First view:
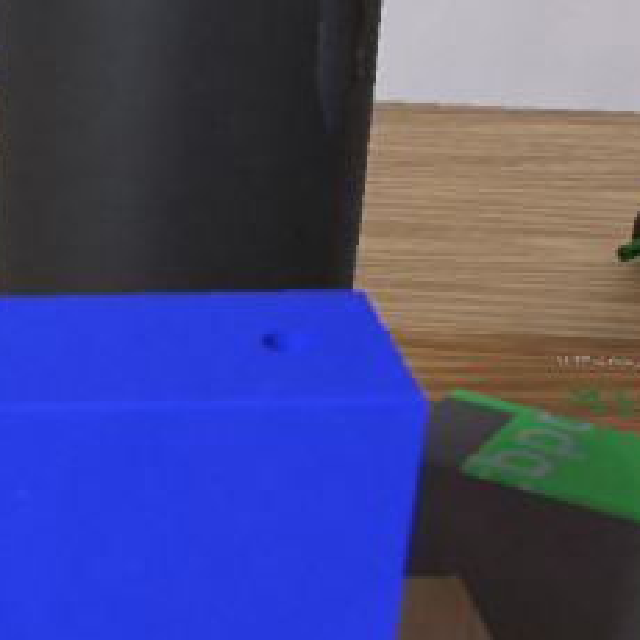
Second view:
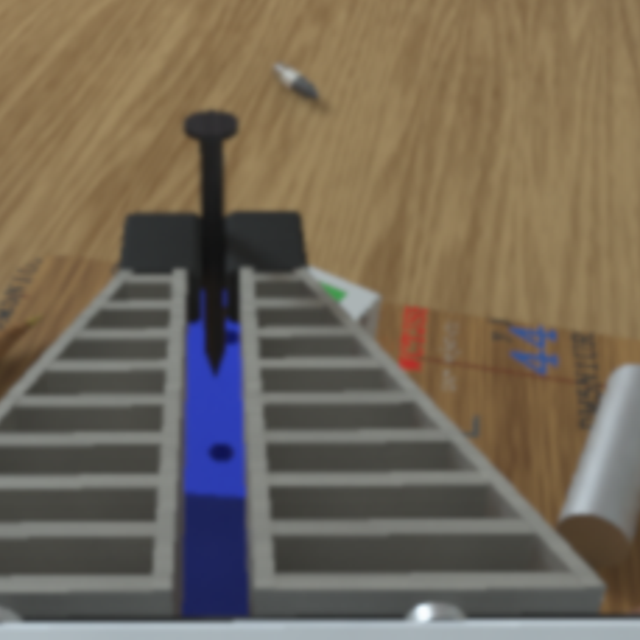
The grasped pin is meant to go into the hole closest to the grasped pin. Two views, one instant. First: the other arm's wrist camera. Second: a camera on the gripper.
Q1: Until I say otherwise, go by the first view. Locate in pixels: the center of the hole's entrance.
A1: (286, 341)
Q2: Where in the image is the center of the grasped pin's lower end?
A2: (333, 139)
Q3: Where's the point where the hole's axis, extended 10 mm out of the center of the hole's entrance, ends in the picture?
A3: (297, 226)
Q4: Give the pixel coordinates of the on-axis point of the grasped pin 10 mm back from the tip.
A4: (343, 9)
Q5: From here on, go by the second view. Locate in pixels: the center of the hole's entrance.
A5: (221, 452)
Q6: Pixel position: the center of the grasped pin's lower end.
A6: (215, 376)
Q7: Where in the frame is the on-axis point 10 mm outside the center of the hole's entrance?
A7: (223, 406)
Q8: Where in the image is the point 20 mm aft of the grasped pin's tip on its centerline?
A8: (213, 262)
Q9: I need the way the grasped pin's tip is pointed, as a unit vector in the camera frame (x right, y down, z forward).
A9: [0.02, 0.82, 0.57]
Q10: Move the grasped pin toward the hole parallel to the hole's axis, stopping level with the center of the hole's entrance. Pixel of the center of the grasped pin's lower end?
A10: (211, 460)
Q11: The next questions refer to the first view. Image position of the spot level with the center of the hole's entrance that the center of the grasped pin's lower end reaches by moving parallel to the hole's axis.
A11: (311, 348)
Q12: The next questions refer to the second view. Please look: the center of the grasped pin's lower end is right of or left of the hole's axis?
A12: Left
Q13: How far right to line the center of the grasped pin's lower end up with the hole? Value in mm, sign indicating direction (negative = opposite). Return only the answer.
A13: 1.5
